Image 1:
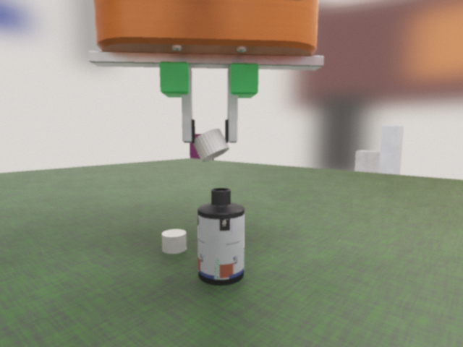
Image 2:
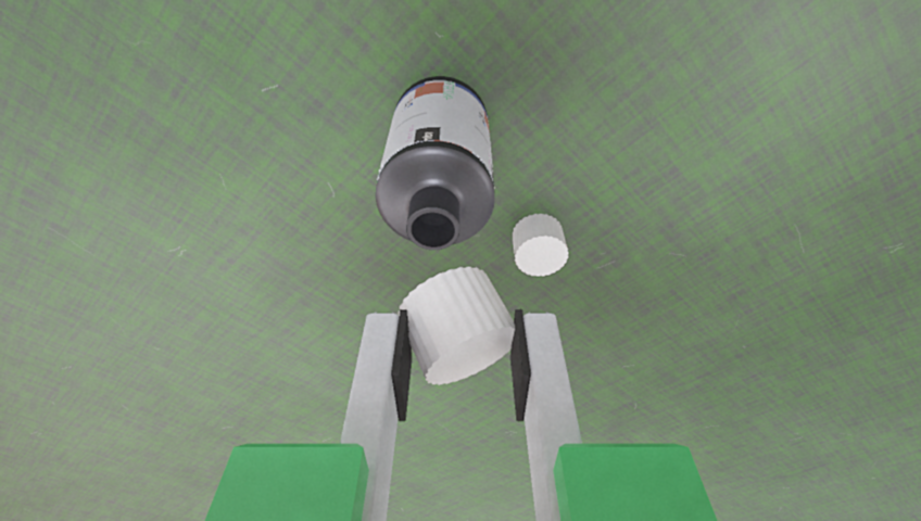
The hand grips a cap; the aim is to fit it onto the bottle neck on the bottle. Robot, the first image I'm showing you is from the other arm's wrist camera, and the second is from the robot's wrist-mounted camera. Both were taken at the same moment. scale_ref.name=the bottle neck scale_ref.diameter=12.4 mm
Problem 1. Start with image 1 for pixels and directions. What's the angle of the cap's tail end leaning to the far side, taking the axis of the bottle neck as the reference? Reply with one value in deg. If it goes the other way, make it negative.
+15.1
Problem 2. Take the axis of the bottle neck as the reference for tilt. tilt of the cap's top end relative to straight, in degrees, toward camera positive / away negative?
-15.1°
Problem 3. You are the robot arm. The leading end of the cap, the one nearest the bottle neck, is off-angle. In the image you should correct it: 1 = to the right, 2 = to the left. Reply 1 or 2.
2
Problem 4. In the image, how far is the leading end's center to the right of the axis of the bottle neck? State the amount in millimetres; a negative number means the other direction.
-3.1
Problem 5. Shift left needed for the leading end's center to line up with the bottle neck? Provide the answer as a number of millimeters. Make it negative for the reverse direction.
-3.1
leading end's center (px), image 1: (215,155)
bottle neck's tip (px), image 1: (220,189)
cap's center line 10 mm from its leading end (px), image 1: (208,140)
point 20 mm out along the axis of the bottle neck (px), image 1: (220,157)
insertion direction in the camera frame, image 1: [0.00, 0.99, 0.13]
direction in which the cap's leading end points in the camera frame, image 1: [0.44, 0.89, -0.10]
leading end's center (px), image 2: (443,298)
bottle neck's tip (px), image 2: (433,230)
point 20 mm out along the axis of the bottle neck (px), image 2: (428,292)
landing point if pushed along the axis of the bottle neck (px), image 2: (446,230)
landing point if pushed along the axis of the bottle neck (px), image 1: (216,189)
